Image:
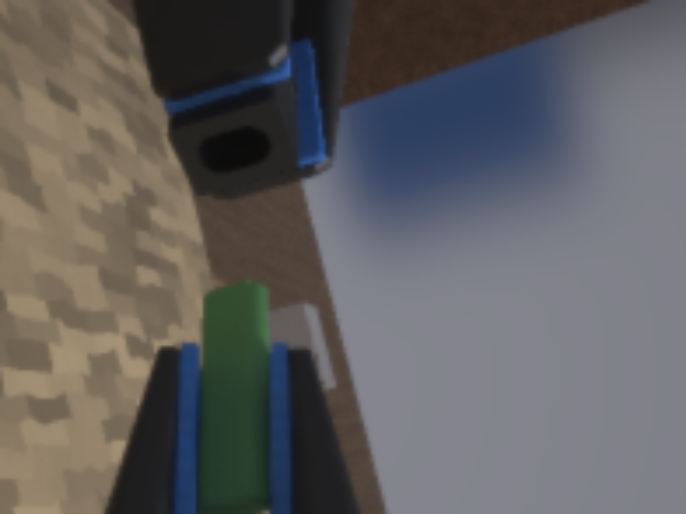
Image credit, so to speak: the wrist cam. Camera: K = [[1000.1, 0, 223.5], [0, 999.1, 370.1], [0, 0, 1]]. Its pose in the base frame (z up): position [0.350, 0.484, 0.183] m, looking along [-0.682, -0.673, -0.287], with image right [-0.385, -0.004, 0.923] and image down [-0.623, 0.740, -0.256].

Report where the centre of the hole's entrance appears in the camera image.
[234, 150]
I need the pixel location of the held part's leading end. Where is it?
[235, 294]
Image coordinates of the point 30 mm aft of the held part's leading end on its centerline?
[232, 505]
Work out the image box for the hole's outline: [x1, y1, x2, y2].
[197, 126, 270, 173]
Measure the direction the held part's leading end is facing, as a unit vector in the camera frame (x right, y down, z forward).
[0.02, -0.84, 0.54]
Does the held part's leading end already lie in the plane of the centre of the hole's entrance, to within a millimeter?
no
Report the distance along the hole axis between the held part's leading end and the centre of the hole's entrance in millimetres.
11.8 mm
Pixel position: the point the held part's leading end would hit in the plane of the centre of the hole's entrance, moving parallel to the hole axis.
[236, 234]
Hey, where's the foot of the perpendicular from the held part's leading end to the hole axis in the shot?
[232, 209]
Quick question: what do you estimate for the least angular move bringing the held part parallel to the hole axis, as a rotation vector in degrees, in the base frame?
[3, 0, -8]
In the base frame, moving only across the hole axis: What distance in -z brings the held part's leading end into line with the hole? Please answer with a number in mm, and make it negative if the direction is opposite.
-4.9
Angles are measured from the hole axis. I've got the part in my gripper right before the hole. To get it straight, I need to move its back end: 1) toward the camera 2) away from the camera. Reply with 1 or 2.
1
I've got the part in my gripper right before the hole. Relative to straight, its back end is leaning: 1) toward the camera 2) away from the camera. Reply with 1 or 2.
2
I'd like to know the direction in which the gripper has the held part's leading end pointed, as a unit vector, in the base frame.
[0.15, -0.99, 0.07]
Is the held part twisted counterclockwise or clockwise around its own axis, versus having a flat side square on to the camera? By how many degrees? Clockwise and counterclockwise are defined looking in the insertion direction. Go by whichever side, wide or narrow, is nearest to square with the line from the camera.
counterclockwise, 27°
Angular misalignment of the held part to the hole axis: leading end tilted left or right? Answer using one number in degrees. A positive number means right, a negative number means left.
-1
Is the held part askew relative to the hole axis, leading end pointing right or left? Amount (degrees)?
left, 1°
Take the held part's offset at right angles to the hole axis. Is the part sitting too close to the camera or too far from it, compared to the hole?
Too far
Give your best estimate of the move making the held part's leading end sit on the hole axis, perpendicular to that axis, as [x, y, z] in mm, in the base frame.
[13.1, 0.1, 4.9]
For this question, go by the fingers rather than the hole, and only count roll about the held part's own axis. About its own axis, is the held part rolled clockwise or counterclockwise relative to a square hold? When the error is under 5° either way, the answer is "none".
counterclockwise
